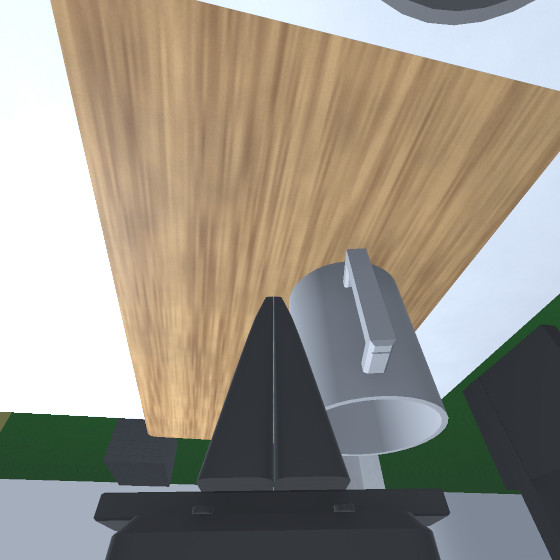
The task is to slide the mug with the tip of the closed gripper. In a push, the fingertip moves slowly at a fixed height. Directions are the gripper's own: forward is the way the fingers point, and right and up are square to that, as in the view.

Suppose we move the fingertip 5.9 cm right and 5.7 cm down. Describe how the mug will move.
It slides, and turns clockwise by about 20° (seen from above).

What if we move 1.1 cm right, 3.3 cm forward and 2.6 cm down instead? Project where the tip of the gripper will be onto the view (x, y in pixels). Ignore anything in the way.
(293, 289)

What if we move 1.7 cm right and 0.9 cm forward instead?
(309, 286)

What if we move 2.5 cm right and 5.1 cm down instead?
(318, 362)

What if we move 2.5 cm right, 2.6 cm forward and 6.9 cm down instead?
(312, 343)
